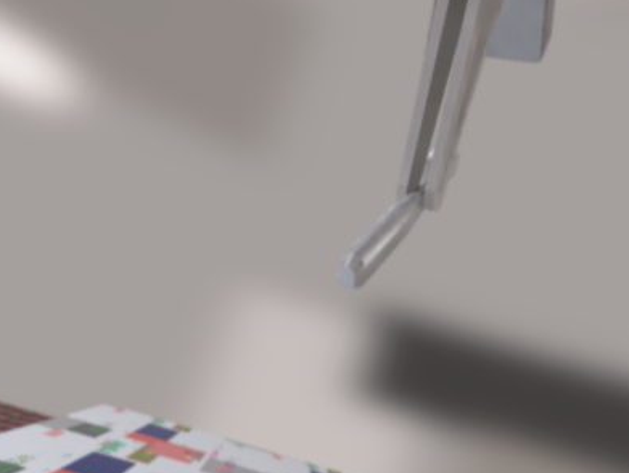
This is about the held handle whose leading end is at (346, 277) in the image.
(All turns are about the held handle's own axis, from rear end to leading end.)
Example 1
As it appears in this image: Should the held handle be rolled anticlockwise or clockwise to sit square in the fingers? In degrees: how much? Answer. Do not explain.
anticlockwise, 7°
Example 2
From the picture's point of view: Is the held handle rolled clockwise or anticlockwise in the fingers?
clockwise
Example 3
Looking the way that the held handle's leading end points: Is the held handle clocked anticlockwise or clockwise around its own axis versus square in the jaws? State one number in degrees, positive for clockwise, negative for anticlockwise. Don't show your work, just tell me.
-7
